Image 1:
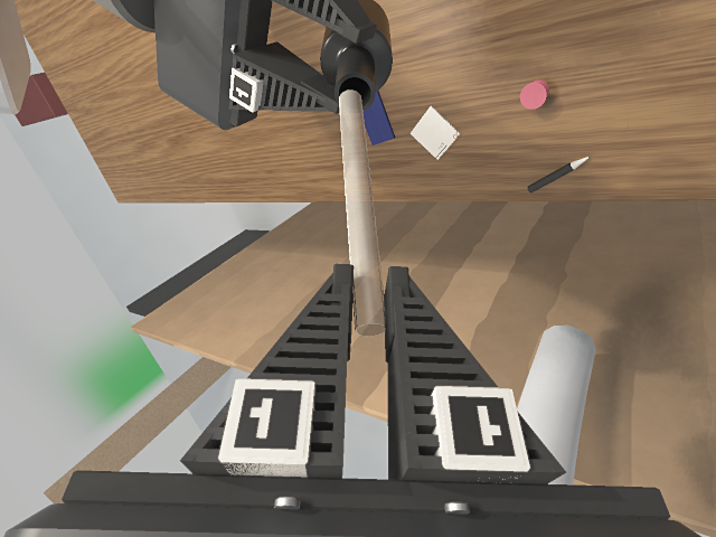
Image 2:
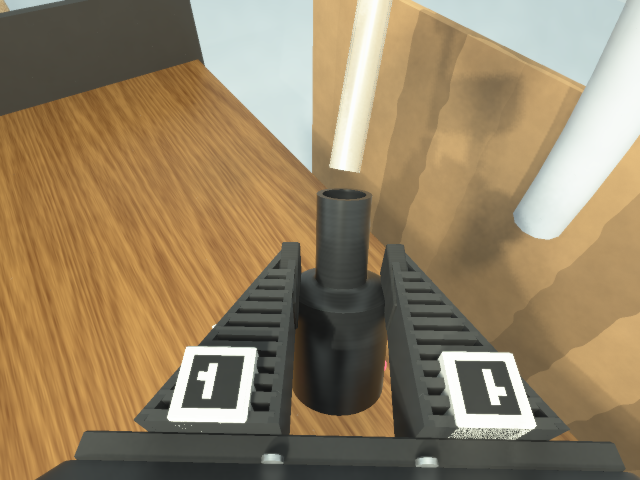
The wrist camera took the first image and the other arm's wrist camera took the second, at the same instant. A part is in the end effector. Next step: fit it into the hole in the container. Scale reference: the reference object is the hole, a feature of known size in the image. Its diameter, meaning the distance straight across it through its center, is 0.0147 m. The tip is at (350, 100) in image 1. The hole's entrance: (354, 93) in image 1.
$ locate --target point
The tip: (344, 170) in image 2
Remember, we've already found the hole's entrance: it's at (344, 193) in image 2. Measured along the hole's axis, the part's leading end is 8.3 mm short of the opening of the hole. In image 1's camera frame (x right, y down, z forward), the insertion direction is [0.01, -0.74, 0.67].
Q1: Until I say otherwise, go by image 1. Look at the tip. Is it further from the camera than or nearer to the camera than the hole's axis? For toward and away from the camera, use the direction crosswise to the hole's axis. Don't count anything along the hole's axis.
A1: Nearer

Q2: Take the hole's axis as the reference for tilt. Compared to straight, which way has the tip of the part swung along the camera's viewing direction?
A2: Toward the camera

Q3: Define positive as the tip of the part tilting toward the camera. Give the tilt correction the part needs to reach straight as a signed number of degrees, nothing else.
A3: -10.2

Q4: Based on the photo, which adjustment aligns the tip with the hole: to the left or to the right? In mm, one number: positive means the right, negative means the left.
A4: 2.0

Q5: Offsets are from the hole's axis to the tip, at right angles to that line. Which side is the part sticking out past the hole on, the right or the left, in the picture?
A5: left

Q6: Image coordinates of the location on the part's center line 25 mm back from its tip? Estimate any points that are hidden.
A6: (353, 139)

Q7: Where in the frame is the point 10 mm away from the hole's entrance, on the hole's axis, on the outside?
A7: (354, 104)

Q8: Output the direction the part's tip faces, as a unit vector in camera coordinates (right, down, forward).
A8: [-0.07, -0.85, 0.52]

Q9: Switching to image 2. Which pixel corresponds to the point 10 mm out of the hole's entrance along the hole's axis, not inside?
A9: (345, 163)

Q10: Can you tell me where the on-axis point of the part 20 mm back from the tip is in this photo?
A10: (356, 105)

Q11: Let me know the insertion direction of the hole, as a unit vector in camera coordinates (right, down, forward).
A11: [-0.02, 0.94, 0.34]

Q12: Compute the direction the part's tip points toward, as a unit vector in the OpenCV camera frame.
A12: [-0.17, 0.96, 0.21]

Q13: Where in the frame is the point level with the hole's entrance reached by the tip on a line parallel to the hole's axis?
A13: (343, 195)

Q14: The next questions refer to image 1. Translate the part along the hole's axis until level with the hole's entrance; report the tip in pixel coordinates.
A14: (350, 91)

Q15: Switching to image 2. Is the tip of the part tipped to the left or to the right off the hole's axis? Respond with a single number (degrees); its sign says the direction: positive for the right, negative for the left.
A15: -8.1
